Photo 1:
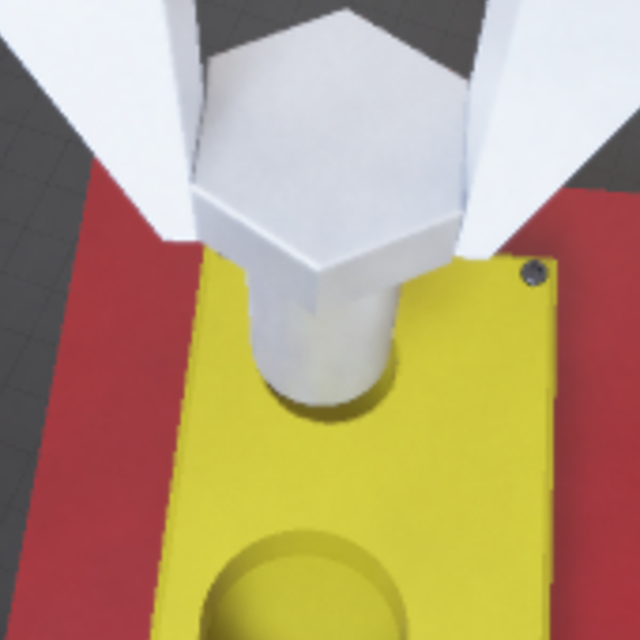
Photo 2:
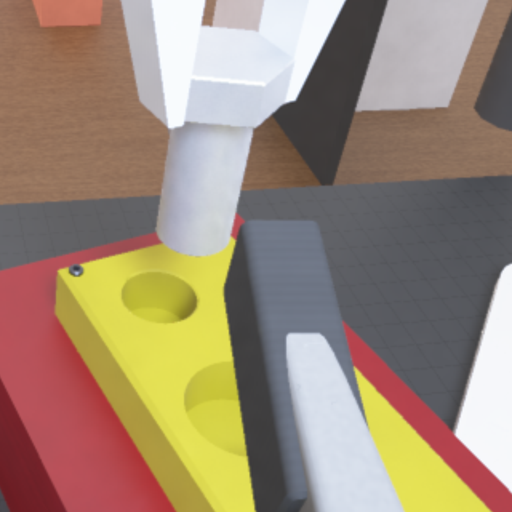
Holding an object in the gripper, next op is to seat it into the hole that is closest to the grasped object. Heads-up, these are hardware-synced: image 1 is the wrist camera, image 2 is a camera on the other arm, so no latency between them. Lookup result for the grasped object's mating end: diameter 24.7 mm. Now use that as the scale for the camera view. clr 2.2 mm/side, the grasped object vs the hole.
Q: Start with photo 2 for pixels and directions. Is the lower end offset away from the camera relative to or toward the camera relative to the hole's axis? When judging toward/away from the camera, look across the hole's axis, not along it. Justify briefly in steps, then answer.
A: Photo 2: lower end at (192, 235), hole at (159, 295)
Photo 1: lower end at (321, 343), hole at (329, 356)
Let g be the gap along the axis, d the offset away from photo 2's camera, and s the offset to the right in photo 2
s ≈ 7.9 mm
In photo 2 it looks 21.6 mm out along the axis: 0.75 g + 0.66 d - 0.01 s = 21.6
In photo 1 it looks -1.7 mm across the axis (right is positive): 0.61 d + 0.8 s = -1.7
Solving: g = 40.5 mm, d = -13.1 mm
Answer: toward
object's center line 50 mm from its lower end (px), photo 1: (329, 200)
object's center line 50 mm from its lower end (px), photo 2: (215, 105)
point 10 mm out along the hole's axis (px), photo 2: (162, 275)
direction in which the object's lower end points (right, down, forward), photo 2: [-0.05, 0.79, 0.61]
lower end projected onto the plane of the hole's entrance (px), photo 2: (176, 322)
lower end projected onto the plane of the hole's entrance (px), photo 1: (316, 423)
